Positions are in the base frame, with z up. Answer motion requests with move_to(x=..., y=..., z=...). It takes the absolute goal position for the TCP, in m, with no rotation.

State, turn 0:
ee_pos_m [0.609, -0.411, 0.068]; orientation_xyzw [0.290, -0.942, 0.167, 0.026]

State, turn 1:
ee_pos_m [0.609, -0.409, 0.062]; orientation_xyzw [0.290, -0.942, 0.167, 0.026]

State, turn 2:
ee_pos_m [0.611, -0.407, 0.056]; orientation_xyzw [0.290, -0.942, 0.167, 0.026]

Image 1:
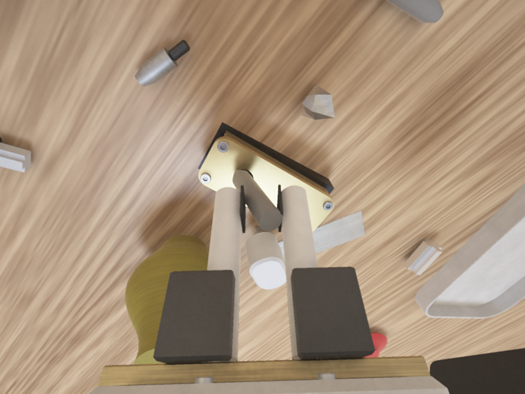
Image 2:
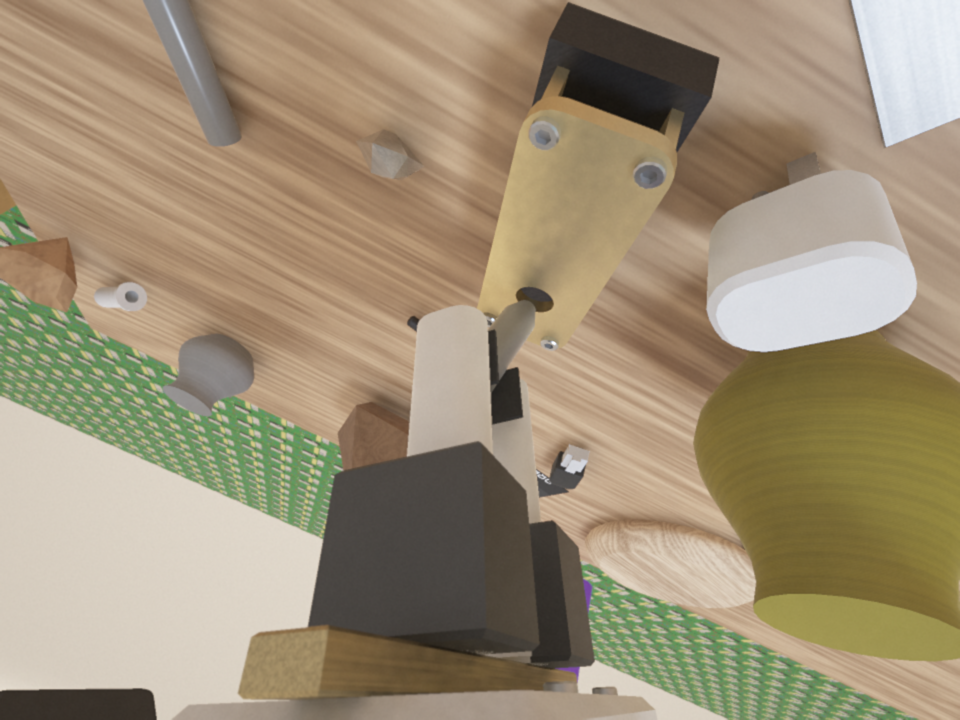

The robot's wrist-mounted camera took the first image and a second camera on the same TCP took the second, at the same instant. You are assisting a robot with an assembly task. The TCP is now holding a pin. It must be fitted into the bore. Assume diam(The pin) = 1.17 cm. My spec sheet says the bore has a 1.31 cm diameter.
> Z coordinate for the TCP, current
0.056
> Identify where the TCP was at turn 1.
[0.609, -0.409, 0.062]
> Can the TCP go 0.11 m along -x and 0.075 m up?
move_to(x=0.501, y=-0.407, z=0.131)
